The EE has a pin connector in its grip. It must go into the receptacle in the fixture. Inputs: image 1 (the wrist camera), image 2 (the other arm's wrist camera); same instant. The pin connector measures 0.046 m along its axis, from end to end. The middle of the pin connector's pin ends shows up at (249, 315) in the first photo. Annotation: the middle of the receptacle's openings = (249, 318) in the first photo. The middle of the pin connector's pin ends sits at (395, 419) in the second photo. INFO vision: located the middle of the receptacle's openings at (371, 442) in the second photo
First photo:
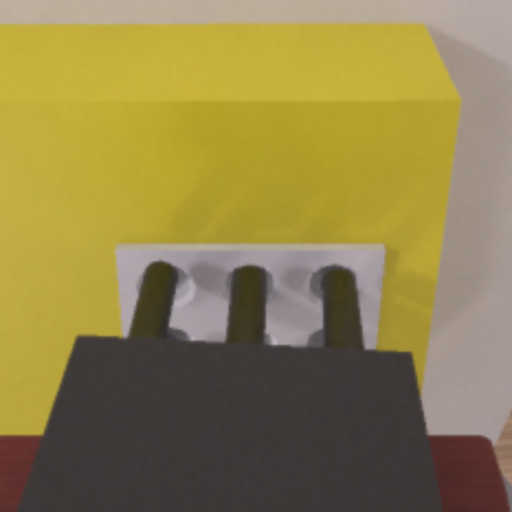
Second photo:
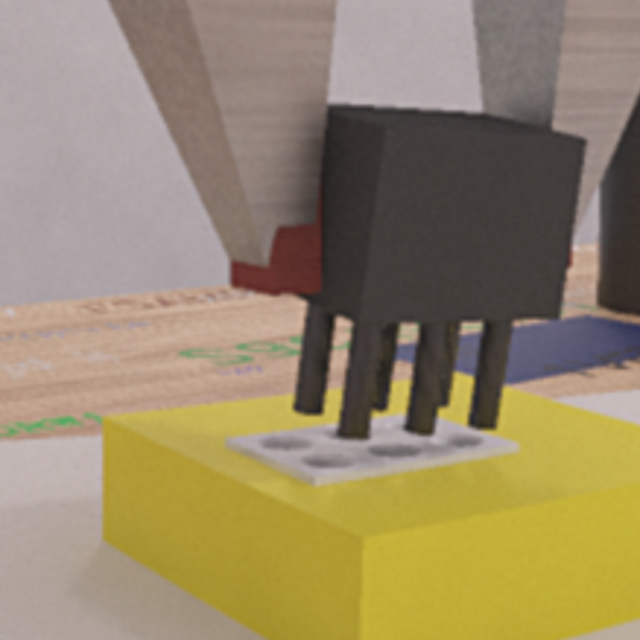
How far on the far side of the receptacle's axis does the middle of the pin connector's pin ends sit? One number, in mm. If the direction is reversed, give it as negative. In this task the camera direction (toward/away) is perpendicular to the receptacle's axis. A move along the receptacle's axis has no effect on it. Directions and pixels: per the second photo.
-4.5
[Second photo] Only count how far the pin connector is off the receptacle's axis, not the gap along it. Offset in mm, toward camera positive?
4.5 mm
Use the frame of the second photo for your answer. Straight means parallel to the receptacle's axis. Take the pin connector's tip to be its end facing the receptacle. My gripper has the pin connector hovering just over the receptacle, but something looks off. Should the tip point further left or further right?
Further right.
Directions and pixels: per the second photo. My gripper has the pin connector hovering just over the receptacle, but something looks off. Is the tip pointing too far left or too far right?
Too far left.
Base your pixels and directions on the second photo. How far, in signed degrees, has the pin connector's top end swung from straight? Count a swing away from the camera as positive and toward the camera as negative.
-2°
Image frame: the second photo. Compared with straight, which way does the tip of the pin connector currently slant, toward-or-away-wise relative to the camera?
Away from the camera
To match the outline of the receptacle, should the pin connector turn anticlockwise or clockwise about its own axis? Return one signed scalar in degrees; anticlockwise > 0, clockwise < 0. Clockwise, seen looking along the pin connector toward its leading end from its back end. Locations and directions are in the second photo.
0
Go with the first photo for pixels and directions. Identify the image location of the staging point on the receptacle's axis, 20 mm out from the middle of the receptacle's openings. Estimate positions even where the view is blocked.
(253, 446)
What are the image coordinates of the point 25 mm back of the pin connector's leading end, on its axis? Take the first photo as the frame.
(238, 479)
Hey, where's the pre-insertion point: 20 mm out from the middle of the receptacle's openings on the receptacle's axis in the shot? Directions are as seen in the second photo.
(375, 315)
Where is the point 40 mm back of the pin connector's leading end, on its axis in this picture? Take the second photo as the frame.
(432, 160)
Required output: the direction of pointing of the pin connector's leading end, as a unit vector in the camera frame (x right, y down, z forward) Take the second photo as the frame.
[-0.12, 0.99, 0.09]
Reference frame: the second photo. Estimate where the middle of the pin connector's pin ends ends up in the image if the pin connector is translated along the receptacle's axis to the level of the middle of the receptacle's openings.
(394, 450)
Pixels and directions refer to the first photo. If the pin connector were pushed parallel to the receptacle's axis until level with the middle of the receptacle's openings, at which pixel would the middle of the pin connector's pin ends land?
(248, 289)
